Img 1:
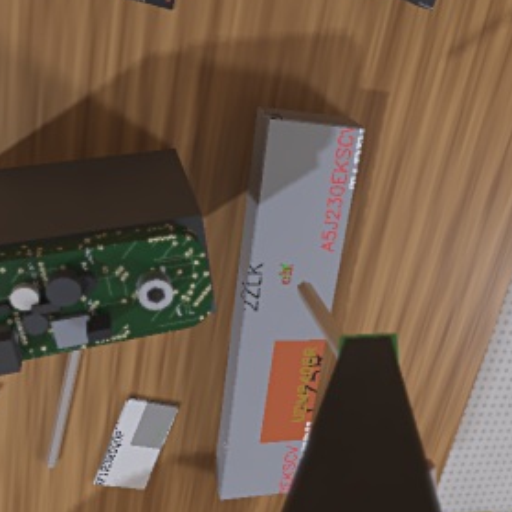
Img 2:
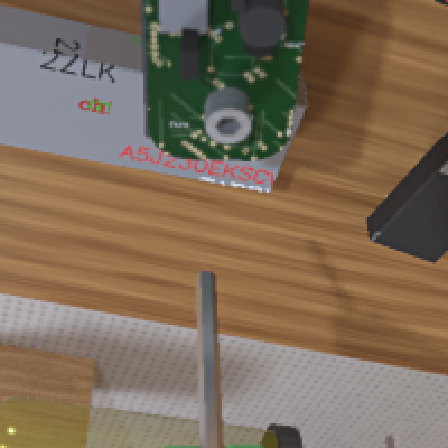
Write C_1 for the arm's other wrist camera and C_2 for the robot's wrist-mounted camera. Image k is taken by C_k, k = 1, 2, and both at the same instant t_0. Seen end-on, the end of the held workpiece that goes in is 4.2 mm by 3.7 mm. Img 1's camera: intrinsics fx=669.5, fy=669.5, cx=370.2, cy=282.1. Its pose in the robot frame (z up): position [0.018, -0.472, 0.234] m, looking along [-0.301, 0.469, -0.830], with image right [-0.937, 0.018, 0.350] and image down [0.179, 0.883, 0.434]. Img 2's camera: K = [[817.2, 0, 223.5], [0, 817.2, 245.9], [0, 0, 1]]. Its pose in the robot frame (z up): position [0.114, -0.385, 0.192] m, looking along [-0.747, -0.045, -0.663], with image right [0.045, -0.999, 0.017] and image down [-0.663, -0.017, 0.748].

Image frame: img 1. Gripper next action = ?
Twist the held workpiece 2° clockwise, as seen from its back end. Shift the held workpiece 3.48 cm left and 1.07 cm closer to the camera. Then guide it straight in.
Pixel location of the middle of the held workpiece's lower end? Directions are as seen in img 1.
(303, 287)
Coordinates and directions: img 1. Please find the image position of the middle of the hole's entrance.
(155, 295)
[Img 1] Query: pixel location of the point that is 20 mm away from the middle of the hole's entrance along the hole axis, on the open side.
(163, 335)
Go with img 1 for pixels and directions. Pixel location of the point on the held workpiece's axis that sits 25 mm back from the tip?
(333, 333)
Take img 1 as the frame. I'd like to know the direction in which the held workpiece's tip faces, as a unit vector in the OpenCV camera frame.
[-0.35, -0.41, 0.84]
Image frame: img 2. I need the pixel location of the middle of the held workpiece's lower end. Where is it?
(205, 275)
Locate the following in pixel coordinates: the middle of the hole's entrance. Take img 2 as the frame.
(228, 126)
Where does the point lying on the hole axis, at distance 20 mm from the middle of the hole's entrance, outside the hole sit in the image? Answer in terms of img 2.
(230, 206)
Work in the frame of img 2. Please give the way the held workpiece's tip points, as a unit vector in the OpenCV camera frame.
[-0.04, -0.75, 0.66]
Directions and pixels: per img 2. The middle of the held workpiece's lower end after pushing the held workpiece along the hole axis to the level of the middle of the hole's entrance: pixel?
(205, 257)
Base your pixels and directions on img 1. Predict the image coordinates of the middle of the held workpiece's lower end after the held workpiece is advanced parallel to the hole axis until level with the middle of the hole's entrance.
(299, 279)
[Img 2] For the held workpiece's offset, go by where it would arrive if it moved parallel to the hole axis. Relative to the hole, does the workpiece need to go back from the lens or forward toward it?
Forward toward the lens, 36.1 mm.
